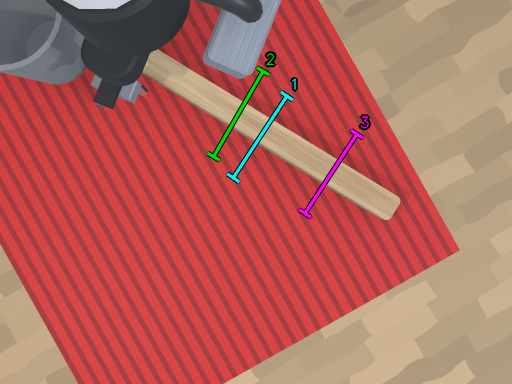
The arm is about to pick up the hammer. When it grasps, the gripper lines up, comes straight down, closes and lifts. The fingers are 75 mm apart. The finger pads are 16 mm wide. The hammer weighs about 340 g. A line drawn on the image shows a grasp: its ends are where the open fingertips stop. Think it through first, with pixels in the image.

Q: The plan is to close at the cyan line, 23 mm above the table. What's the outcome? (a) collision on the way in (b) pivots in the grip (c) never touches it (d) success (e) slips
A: Open fingertips: (233, 177) and (286, 96)
Way in: clear.
Between the pads: nothing. They close 5 mm short of it.
Answer: c
